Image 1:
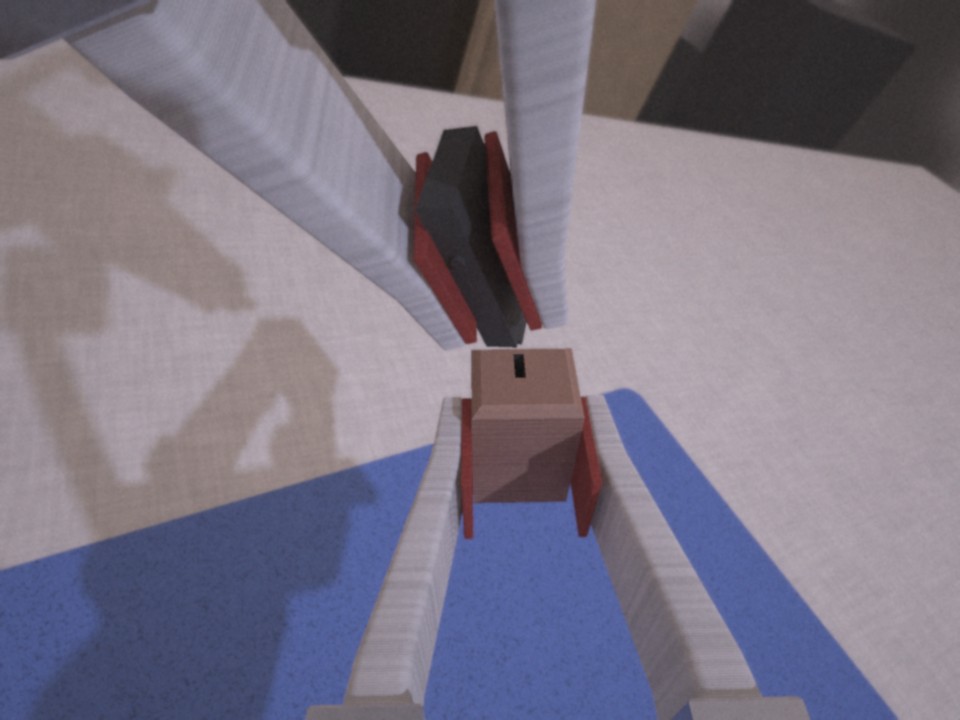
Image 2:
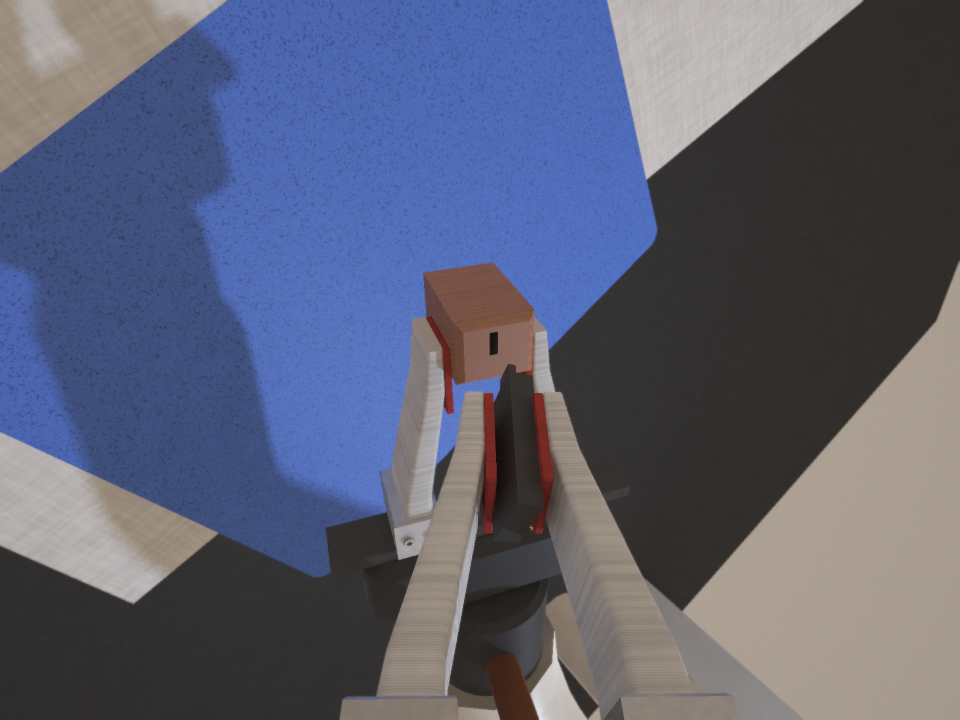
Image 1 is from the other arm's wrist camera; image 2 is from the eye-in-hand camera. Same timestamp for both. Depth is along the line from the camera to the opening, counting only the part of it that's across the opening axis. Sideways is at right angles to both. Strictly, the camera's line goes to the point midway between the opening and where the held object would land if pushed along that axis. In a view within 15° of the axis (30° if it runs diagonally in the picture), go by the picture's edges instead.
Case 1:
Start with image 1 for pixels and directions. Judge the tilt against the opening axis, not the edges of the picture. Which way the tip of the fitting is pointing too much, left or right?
It points too much to the right.
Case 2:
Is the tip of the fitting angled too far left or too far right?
Too far right
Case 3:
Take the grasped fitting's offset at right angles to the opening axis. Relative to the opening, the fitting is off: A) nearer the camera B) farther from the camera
A
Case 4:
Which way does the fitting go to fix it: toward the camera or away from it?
Away from the camera, 2 mm.
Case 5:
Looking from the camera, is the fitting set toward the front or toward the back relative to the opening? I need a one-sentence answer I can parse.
It is set toward the front.
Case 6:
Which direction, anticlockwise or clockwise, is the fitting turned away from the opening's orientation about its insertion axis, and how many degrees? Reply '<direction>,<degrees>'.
clockwise,16
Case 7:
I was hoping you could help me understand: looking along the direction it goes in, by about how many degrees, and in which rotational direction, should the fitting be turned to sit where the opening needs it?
16° counterclockwise
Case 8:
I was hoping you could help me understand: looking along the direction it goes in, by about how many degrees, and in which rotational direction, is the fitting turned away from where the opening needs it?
16° clockwise
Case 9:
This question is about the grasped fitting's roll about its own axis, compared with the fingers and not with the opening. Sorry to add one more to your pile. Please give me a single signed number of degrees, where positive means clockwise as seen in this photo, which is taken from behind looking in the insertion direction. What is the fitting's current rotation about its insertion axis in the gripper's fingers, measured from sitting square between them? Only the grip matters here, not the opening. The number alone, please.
16
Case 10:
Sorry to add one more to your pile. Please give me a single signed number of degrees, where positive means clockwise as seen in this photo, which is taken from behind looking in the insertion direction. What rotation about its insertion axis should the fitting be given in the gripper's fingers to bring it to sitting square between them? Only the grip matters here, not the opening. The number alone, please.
-16
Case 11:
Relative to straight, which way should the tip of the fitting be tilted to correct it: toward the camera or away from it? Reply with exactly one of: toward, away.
toward
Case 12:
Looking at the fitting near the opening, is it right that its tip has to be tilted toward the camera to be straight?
Yes
